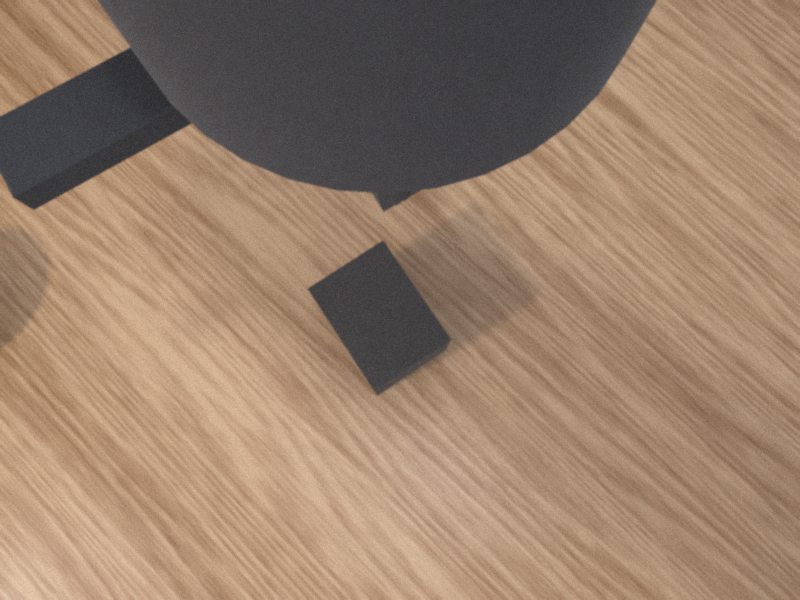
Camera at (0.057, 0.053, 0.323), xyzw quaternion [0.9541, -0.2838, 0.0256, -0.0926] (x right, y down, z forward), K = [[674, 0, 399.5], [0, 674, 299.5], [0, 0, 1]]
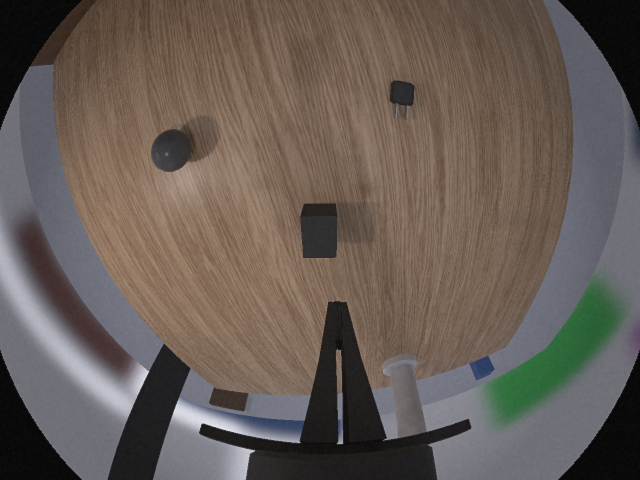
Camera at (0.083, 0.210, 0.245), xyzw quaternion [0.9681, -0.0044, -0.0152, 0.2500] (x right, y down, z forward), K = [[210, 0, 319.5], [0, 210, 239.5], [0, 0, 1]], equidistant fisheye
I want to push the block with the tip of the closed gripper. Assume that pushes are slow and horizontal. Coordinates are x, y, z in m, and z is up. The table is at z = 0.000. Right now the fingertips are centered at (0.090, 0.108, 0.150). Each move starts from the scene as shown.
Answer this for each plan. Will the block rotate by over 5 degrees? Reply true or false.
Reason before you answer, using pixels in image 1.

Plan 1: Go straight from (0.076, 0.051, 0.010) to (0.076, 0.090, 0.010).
Center of mass: (380, 321)
Path: (439, 410) to (393, 341)
Looking along the push, its line passes 0.001 m right of the center of mass.
That leaves almost no lever to turn it.
Answer: false

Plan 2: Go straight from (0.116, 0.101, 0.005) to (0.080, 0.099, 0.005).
Center of mass: (380, 321)
Path: (450, 279) to (390, 321)
Looking along the push, its line passes 0.001 m left of the center of mass.
That leaves almost no lever to turn it.
Answer: false

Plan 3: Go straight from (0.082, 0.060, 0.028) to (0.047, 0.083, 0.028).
Center of mass: (380, 321)
Path: (441, 384) to (346, 383)
Looking along the push, its line passes 0.029 m left of the center of mass.
Pushing on the left turns it clockwise.
Answer: true

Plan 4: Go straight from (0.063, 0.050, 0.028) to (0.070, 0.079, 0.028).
Center of mass: (380, 321)
Path: (418, 427) to (394, 362)
The line of the push goes through the center of mass.
That leaves almost no lever to turn it.
Answer: false

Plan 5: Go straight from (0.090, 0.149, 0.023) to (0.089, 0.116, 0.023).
Center of mass: (380, 321)
Path: (349, 215) to (385, 273)
Looking along the push, its line passes 0.013 m left of the center of mass.
Pushing on the left turns it clockwise.
Answer: true
